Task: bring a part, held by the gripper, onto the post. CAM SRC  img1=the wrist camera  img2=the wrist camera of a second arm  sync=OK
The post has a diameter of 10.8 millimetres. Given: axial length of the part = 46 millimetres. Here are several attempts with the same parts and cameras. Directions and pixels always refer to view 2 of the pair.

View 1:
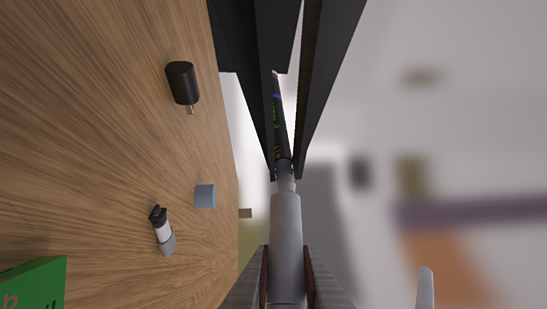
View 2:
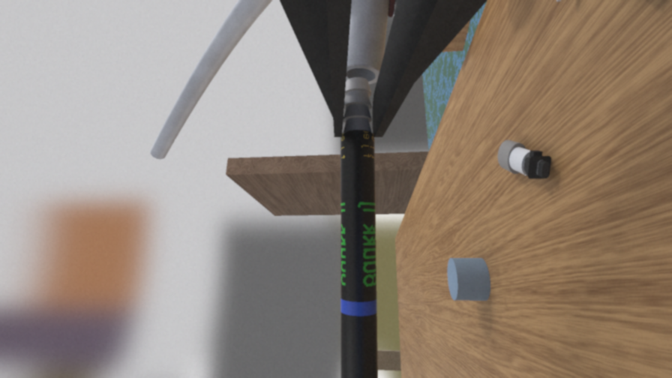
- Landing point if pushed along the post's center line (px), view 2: (360, 81)

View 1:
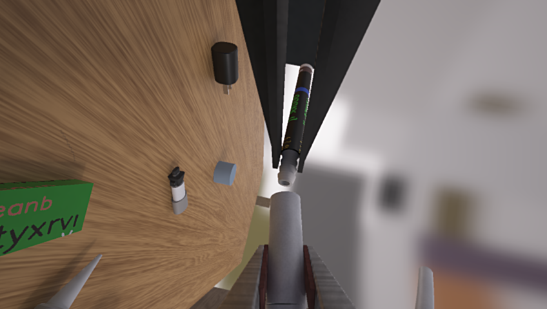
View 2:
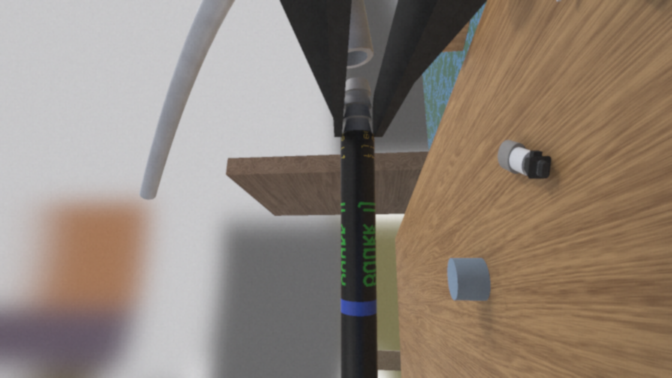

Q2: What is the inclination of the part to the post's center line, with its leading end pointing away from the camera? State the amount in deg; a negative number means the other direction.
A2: 2
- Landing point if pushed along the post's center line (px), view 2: (353, 81)

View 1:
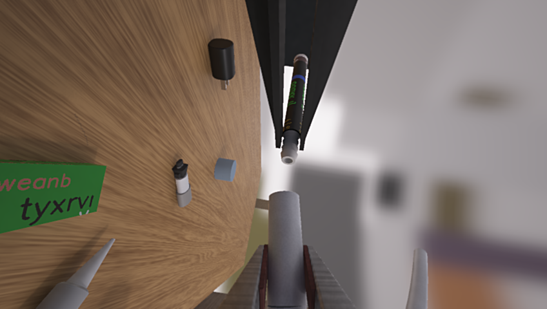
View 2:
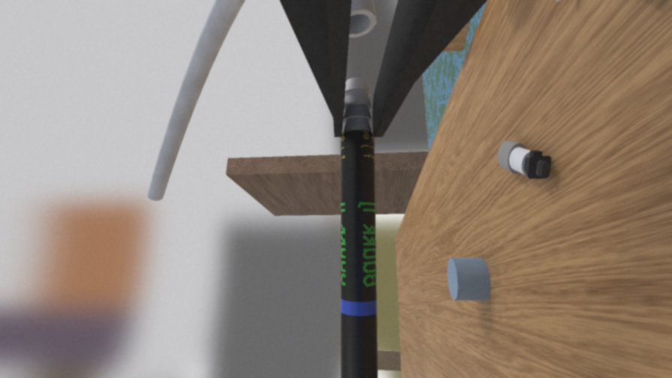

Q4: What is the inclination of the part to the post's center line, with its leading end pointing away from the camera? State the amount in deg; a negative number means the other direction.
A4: -3
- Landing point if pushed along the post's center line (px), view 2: (357, 82)

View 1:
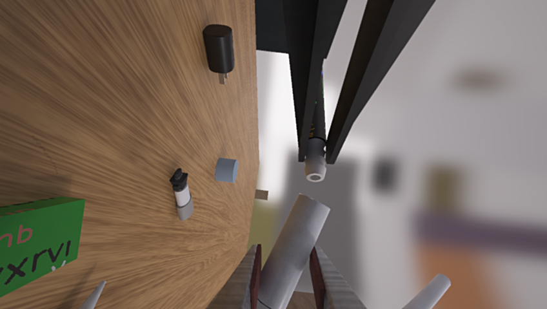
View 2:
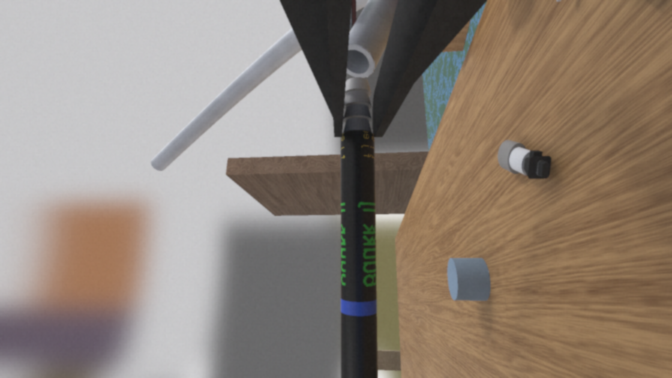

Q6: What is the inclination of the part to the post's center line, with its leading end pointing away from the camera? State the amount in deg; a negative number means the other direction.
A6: -22
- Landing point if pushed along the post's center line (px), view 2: (356, 86)

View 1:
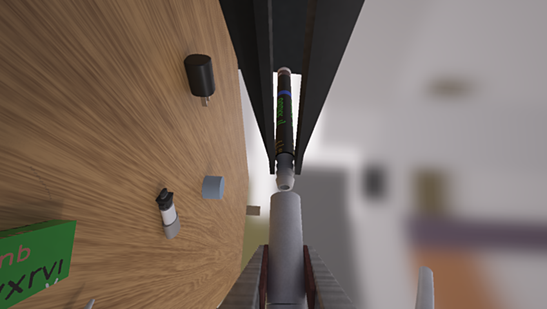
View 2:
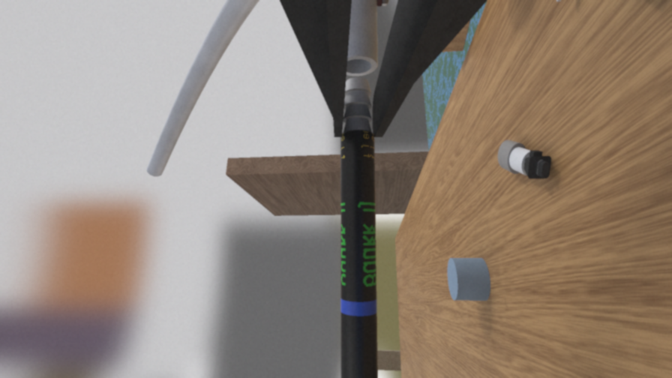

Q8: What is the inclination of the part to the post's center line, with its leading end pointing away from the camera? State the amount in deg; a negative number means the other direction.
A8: 0
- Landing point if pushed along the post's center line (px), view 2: (357, 82)

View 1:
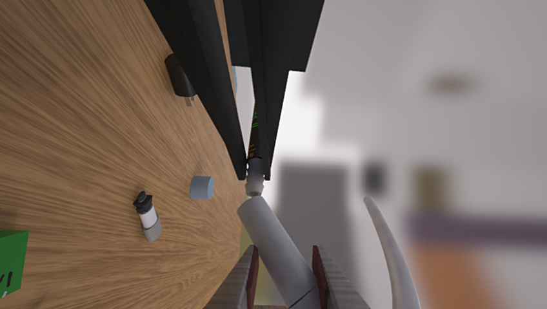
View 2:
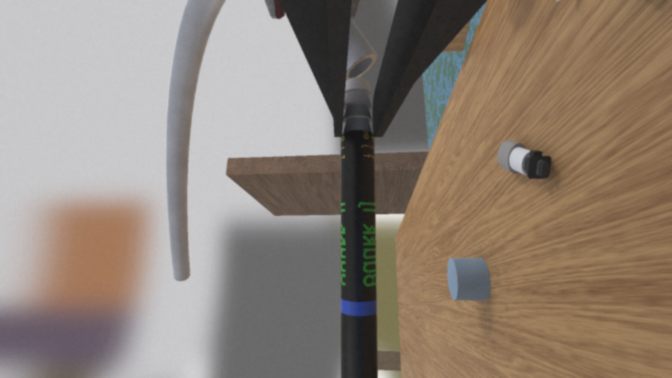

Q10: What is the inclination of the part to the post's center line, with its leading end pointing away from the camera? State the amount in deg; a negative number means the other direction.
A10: 4
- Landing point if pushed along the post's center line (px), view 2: (360, 83)
